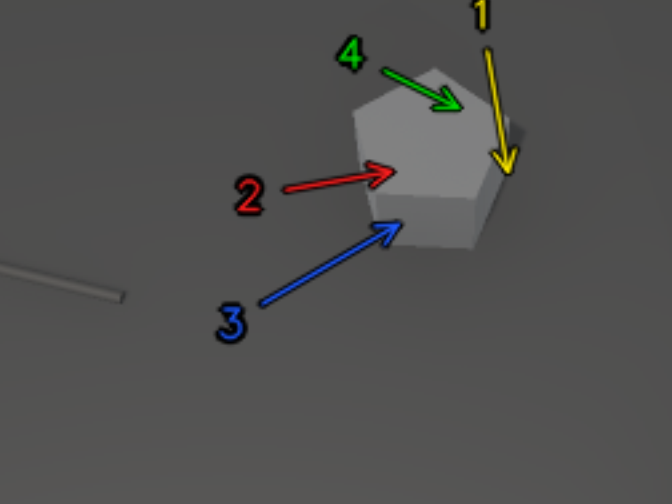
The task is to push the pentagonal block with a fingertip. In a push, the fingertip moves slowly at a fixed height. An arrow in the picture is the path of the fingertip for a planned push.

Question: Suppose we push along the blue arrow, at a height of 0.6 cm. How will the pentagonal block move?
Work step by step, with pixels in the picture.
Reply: The push goes from (262, 303) to (397, 224).
In the picture, it goes mostly right.
The center of mass is at (430, 164). Projected to the push's height, it's at (430, 180).
The push's line passes below the center of mass.
Pushing right, below the center of mass, turns it counterclockwise.
Answer: It slides, and turns counterclockwise by about 20° (seen from above).
